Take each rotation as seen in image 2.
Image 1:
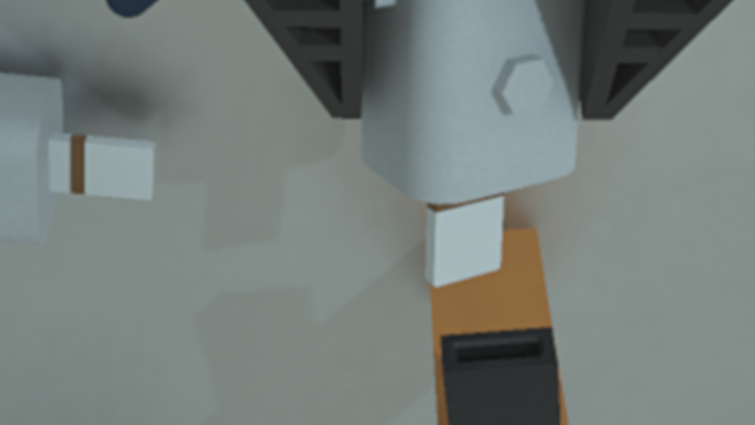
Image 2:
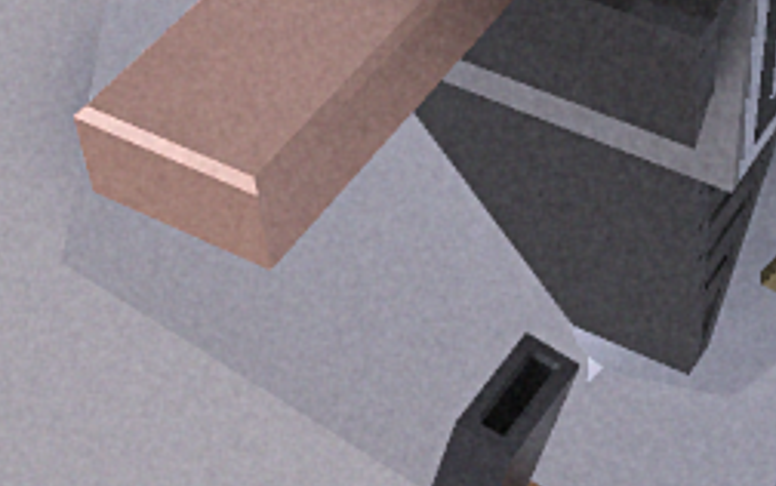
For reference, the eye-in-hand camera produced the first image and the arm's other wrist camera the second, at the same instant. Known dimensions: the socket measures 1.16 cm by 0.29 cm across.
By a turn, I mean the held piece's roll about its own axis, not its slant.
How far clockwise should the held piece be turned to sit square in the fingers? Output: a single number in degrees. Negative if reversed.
30
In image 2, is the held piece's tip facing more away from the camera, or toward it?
Away
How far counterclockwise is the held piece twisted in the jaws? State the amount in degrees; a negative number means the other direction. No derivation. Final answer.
30
